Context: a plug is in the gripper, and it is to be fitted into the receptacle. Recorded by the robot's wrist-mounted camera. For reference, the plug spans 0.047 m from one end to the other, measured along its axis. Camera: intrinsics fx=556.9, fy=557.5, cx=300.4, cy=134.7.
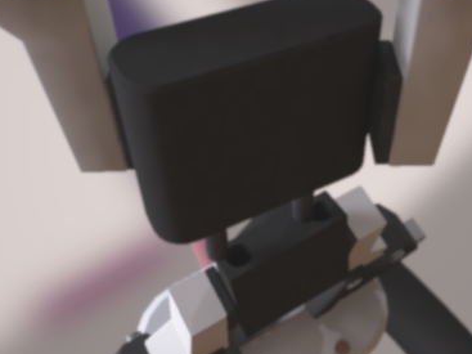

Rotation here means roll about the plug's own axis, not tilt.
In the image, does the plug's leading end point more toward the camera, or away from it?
Away
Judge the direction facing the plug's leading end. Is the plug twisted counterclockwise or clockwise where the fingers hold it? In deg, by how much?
27.8° clockwise
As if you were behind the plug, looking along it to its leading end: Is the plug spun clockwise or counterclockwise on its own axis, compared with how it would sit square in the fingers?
Counterclockwise
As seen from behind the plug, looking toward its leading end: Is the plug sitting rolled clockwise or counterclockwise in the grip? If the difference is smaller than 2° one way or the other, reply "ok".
Counterclockwise
